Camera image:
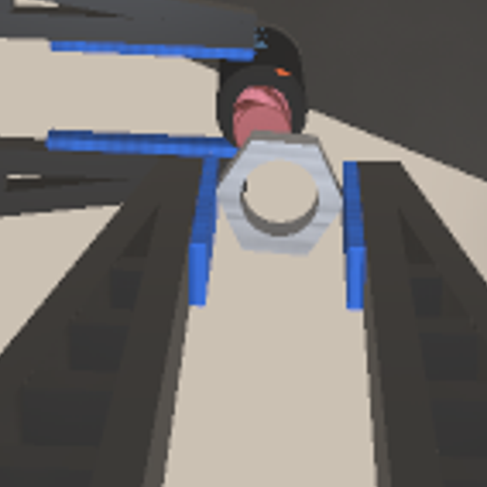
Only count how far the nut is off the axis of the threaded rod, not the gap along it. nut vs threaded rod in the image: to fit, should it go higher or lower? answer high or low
low
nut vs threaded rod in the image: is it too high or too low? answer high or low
high
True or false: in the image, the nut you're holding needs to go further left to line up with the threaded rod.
True
